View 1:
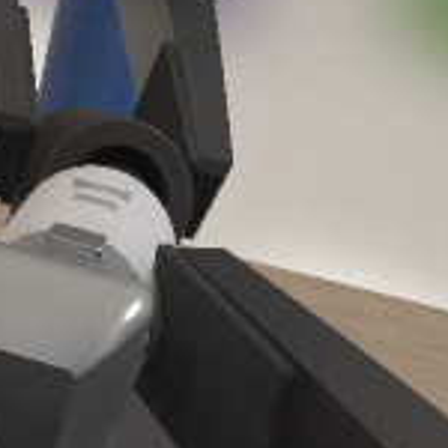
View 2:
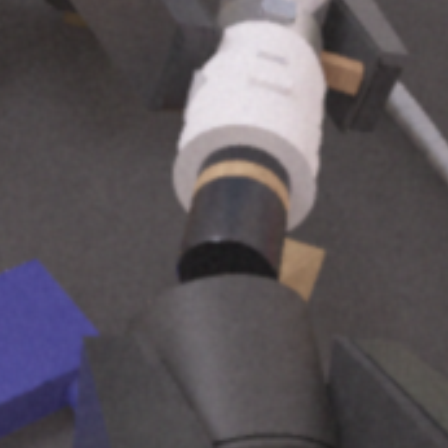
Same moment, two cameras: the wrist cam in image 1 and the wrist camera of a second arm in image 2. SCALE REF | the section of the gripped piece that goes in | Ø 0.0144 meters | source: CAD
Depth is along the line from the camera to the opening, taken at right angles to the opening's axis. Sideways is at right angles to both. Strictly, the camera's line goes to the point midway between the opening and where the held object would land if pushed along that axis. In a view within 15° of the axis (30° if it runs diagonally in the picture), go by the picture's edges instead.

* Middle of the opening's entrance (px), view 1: [116, 200]
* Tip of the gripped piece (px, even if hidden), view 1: [109, 214]
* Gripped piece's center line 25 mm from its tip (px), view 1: [89, 257]
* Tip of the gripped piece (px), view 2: [227, 277]
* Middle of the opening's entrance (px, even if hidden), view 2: [216, 328]
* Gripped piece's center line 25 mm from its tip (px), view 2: [246, 167]
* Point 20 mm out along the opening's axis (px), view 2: [193, 207]
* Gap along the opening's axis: 9.1 mm
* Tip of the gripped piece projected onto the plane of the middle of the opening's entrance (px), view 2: [238, 334]
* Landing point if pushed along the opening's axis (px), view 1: [93, 205]

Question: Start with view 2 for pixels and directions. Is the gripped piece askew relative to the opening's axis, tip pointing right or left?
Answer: Left

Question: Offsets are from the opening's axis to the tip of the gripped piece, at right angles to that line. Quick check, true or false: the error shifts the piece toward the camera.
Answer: False

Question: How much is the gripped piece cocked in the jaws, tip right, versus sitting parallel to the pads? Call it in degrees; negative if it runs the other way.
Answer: -27

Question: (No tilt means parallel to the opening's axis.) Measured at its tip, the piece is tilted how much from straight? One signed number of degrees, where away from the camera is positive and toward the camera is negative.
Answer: -16°

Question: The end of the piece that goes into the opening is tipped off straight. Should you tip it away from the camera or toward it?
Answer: away

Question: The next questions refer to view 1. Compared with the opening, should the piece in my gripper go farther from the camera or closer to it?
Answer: It should go farther from the camera.

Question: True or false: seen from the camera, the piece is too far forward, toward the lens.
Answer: True
